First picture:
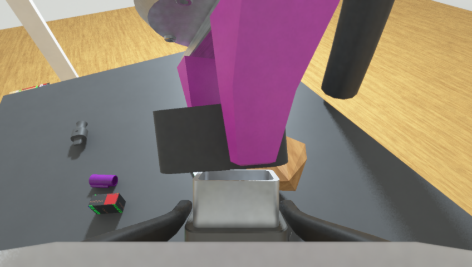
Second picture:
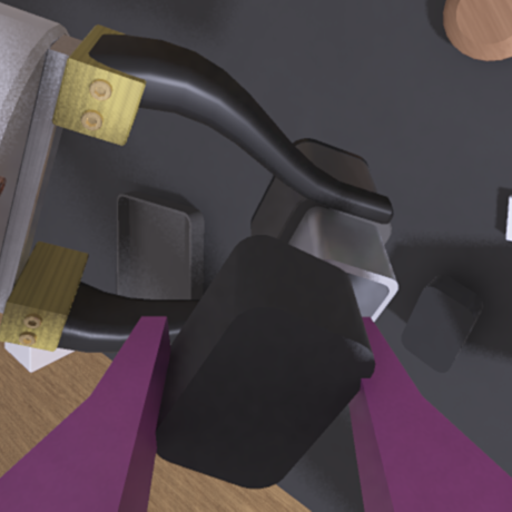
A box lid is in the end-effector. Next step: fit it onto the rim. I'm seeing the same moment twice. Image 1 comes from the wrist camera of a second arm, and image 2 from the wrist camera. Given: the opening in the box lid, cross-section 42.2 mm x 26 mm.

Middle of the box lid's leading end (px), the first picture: (226, 161)
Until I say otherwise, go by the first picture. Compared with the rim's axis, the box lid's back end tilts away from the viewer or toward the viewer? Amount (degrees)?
1 degree toward
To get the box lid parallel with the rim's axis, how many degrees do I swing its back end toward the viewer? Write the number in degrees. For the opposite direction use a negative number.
-1
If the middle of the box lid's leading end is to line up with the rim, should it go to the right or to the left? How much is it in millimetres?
4.2 mm right
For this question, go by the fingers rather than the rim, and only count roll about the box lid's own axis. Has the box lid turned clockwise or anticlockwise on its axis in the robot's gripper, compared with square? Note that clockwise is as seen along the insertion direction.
Clockwise
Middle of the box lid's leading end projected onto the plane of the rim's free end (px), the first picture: (226, 187)
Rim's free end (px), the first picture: (236, 174)
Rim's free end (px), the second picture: (327, 320)
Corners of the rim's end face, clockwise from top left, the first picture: (199, 169), (272, 169), (280, 180), (191, 180)
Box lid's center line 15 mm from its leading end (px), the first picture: (222, 124)
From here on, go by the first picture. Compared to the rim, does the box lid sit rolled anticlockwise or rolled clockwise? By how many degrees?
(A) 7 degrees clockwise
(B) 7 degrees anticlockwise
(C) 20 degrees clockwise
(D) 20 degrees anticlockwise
A
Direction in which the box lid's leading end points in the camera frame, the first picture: [0.10, 0.99, 0.07]
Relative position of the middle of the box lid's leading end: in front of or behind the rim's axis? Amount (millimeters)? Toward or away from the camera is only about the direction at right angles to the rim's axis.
22.8 mm in front
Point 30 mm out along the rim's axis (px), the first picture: (236, 115)
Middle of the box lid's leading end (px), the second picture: (257, 321)
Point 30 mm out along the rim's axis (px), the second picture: (346, 434)
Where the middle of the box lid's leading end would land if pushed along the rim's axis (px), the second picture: (257, 287)
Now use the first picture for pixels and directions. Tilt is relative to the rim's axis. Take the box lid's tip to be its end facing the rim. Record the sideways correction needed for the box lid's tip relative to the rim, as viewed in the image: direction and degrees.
Left, 6°
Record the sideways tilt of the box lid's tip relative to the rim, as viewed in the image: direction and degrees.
Right, 6°
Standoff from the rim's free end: 10.7 mm
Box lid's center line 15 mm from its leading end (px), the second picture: (258, 375)
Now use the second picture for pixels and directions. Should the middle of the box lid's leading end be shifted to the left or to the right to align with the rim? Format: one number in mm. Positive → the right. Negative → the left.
+18.4
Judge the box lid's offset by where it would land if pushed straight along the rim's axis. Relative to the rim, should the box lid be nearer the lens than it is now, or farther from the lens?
Farther
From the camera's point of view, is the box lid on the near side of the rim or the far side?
The near side.
